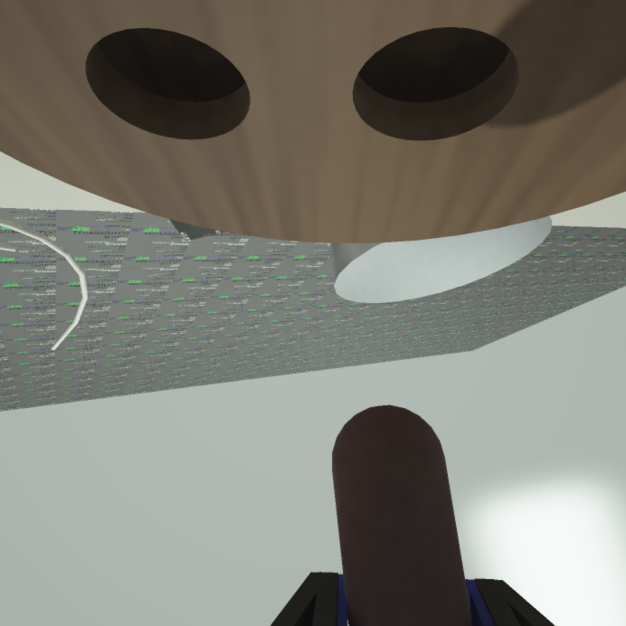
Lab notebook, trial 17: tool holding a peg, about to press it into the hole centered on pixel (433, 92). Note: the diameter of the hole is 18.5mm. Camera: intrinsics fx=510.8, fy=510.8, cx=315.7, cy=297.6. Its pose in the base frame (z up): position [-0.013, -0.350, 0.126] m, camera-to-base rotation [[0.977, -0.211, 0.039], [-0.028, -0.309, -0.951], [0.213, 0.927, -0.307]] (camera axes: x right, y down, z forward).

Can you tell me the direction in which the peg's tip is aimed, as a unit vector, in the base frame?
[0.11, 0.04, -0.99]
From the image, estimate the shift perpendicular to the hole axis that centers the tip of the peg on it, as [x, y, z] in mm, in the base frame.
[3.6, 30.2, 0.9]
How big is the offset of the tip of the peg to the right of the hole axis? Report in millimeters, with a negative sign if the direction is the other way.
-8.0
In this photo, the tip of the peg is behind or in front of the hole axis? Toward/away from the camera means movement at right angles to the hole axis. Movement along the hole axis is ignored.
Behind
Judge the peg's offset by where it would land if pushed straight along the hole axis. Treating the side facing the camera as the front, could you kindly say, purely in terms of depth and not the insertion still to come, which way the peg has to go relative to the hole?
Toward the front
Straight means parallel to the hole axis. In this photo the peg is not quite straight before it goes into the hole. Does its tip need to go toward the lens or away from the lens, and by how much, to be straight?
Away from the lens, 3.3°
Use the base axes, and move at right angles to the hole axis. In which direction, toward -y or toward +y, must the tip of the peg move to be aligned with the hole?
+y
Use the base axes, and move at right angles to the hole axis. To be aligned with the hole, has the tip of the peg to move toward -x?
No
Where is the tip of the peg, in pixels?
(380,406)
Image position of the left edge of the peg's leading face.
(369,407)
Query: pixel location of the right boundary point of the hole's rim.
(517,84)
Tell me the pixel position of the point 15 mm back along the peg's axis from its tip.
(394,512)
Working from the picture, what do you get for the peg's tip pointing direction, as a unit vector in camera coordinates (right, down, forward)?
[-0.10, -0.96, 0.27]
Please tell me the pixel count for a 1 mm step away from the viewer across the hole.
6.0
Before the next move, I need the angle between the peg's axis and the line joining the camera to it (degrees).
86.9
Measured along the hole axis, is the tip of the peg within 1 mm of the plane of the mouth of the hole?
No
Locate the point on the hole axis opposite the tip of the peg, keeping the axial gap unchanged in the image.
(448,373)
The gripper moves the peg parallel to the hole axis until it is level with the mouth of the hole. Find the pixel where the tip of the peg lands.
(377,214)
